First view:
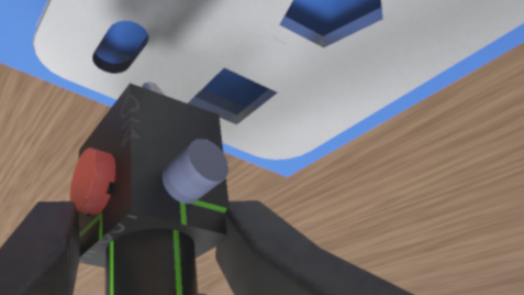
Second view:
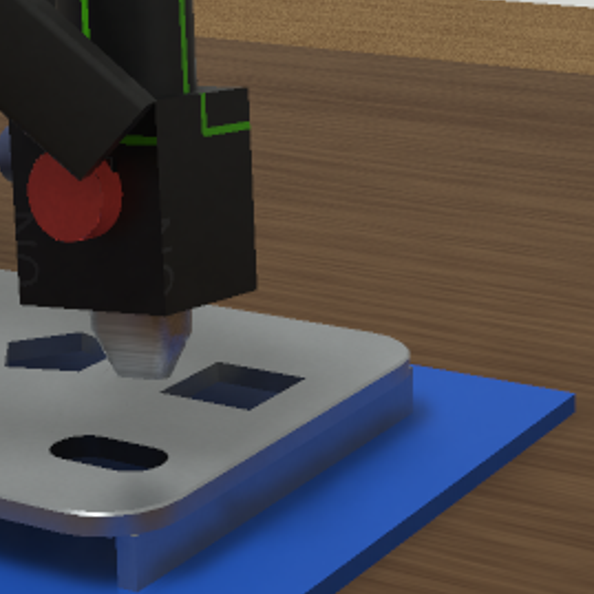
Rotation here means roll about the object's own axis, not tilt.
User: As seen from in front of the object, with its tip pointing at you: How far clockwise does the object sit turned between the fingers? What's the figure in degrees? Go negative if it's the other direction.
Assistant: -27
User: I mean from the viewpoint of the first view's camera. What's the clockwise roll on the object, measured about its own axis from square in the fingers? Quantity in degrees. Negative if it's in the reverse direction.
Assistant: 27
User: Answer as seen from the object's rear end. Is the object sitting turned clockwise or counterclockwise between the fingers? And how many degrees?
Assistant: Clockwise, 27 deg
